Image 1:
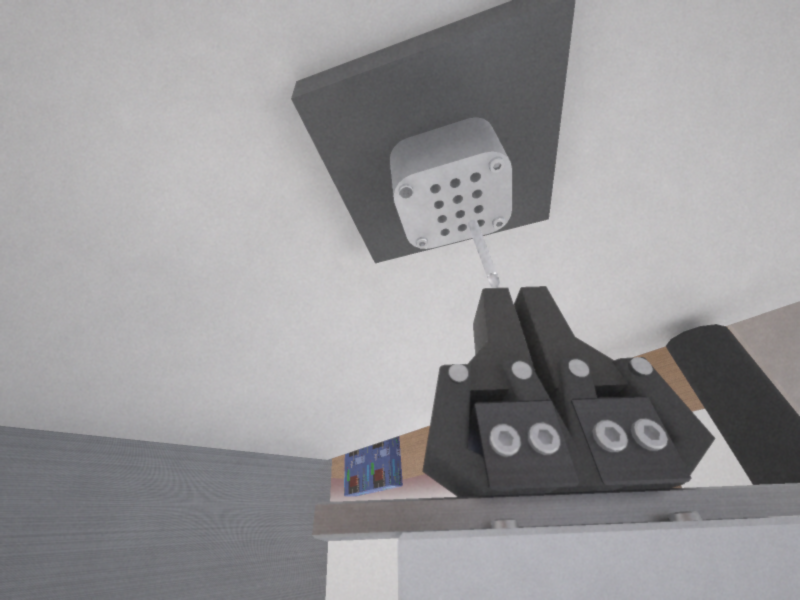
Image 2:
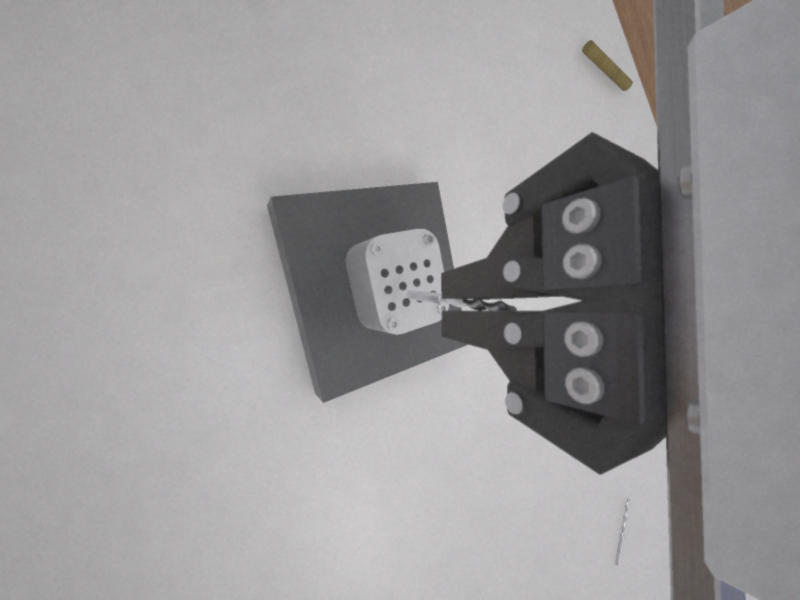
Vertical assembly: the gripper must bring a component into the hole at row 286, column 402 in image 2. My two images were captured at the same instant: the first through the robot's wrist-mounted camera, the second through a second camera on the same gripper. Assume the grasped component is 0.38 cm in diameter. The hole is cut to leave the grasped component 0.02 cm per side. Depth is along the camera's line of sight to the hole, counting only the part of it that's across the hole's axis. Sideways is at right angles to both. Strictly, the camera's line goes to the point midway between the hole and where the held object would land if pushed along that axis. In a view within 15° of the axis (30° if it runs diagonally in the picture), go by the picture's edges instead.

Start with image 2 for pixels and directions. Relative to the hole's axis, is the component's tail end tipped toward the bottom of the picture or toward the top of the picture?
down

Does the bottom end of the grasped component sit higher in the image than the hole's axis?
no

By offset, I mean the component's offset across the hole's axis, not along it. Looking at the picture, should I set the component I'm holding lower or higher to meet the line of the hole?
higher

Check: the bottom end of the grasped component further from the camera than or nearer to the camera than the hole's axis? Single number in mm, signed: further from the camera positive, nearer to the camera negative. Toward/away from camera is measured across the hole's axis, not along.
0.0

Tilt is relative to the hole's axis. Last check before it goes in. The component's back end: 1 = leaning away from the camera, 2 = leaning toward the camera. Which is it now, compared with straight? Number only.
2

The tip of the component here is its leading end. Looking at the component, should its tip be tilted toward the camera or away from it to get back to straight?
toward
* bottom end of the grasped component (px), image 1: (472, 222)
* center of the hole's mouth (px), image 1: (460, 214)
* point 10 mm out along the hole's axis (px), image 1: (465, 230)
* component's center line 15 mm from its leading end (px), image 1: (483, 251)
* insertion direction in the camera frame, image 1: [-0.08, -0.80, 0.60]
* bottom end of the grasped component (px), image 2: (409, 294)
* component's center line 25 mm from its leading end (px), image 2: (440, 298)
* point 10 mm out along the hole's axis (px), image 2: (414, 285)
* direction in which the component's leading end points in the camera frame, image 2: [-0.41, -0.08, 0.91]
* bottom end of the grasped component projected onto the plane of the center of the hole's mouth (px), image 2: (403, 294)
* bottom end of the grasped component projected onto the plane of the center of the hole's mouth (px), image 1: (469, 213)
